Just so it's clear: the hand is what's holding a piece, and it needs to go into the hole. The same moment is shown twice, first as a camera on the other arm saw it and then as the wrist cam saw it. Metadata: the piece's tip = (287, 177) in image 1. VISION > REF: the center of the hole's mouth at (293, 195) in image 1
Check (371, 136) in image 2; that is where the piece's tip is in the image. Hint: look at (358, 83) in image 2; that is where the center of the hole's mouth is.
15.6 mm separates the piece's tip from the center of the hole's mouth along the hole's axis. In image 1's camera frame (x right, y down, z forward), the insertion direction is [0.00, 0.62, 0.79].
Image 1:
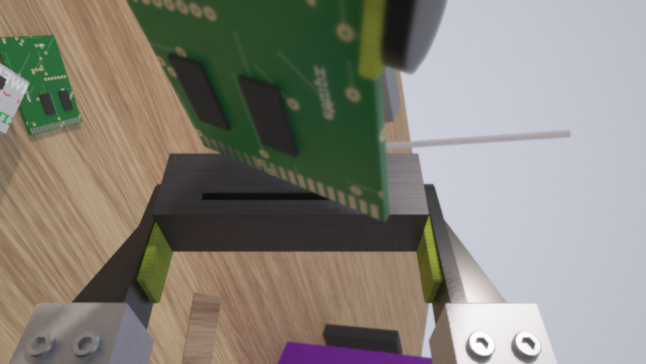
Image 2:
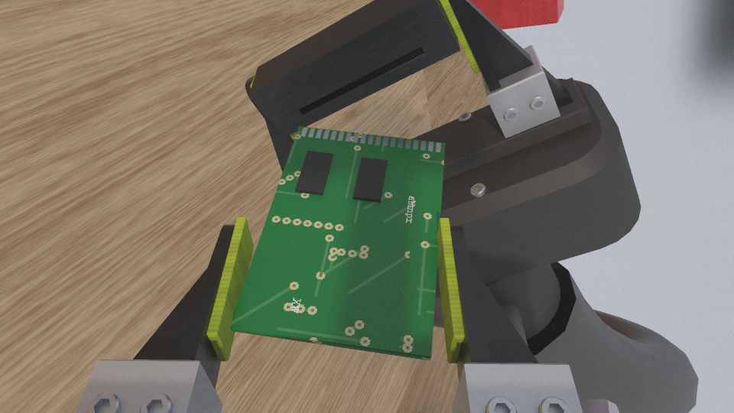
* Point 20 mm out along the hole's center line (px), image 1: (287, 130)
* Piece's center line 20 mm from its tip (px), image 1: (257, 91)
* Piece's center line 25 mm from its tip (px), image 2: (356, 207)
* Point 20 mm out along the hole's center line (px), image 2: (356, 126)
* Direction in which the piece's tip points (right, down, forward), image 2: [0.14, -0.76, 0.63]
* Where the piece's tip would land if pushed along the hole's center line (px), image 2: (371, 103)
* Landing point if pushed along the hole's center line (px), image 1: (292, 224)
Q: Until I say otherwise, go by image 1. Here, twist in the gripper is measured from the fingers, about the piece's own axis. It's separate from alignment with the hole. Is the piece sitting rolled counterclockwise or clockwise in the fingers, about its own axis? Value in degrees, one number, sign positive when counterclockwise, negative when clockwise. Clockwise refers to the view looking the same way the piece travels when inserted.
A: -2
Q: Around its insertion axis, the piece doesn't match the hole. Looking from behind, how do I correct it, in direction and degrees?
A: Counter-clockwise by 32°
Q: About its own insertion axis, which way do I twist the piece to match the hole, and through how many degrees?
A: Counterclockwise, through 32 degrees.
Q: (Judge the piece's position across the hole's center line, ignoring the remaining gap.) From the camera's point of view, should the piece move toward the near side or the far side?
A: Toward the far side.
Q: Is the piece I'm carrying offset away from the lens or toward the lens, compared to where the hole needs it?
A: It's offset toward the lens.
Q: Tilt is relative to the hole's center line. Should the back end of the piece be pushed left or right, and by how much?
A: Right, 9°
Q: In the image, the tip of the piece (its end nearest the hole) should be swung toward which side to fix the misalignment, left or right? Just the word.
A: left
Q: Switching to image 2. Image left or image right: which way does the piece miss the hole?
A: Image right
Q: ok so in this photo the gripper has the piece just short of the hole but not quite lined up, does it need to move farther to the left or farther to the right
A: farther to the left
